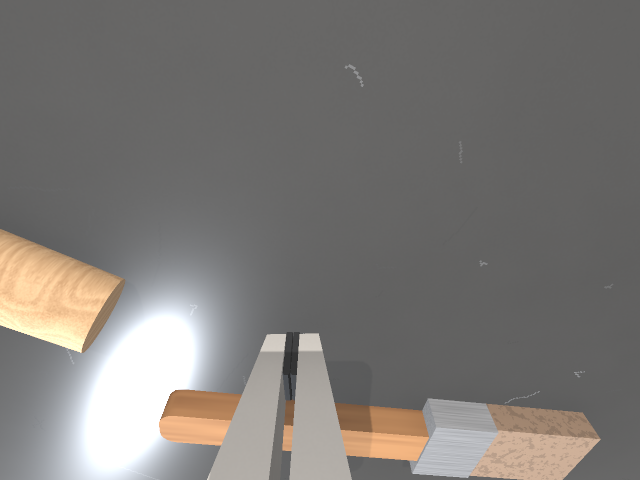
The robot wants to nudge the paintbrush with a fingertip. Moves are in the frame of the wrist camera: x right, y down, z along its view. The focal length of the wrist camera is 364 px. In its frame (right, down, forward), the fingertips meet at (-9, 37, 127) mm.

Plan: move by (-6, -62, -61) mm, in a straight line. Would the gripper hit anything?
No

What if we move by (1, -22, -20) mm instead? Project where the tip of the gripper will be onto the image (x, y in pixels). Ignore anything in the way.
(292, 289)

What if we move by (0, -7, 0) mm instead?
(294, 325)
